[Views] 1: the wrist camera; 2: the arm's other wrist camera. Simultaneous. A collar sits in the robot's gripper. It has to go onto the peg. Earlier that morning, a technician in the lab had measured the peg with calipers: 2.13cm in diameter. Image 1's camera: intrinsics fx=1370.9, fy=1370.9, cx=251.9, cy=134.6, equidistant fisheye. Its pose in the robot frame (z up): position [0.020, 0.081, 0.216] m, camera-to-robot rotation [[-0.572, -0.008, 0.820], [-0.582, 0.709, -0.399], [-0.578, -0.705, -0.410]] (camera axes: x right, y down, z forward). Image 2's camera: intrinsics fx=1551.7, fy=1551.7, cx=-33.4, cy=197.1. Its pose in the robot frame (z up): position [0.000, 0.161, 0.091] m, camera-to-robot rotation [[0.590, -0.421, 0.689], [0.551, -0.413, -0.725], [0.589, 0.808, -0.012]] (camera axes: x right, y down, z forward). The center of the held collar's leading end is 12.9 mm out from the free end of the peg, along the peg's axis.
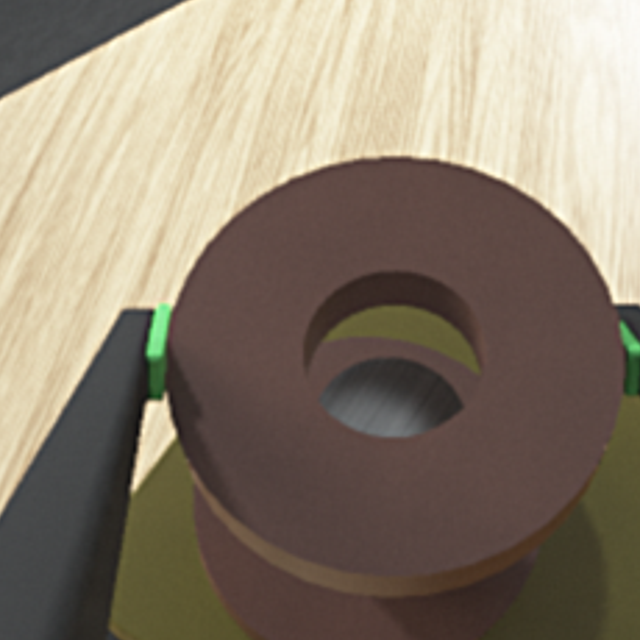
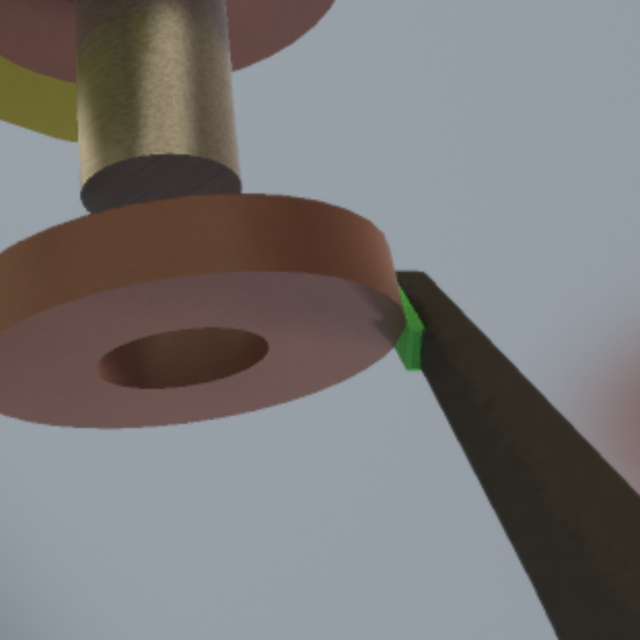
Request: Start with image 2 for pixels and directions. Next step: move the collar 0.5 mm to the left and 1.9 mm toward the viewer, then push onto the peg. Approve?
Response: No. Tilt the collar's rear end 4.9° to the left and 2.9° toward the viewer, pivoting on its leading end. Then make that move, and push it straight on.
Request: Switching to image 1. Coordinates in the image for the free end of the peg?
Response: (390, 429)
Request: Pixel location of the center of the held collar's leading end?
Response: (394, 383)
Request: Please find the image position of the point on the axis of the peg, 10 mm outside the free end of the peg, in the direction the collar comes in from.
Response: (397, 404)
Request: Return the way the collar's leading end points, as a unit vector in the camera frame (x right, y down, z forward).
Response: [0.09, 0.55, 0.83]
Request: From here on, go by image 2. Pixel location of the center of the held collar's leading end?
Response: (170, 288)
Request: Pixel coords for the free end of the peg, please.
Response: (160, 193)
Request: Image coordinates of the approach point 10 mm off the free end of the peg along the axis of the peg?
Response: (165, 261)
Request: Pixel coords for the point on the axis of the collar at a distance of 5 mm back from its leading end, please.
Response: (176, 324)
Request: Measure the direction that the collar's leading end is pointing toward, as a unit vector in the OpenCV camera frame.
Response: [-0.09, -0.90, 0.43]
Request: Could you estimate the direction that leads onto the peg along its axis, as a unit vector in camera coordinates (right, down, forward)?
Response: [0.00, -0.88, 0.47]
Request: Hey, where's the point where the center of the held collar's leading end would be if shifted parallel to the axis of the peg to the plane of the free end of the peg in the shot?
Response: (165, 199)
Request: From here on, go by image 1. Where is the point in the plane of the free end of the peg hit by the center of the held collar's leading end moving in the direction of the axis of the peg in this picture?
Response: (385, 417)
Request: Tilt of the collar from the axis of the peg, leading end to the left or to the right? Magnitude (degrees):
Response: right, 5.6°
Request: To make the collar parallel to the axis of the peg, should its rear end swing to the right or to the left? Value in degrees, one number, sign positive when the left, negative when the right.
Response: -5.6
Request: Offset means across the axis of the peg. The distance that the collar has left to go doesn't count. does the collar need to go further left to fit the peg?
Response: no
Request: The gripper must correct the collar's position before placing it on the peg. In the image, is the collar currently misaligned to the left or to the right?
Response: To the left
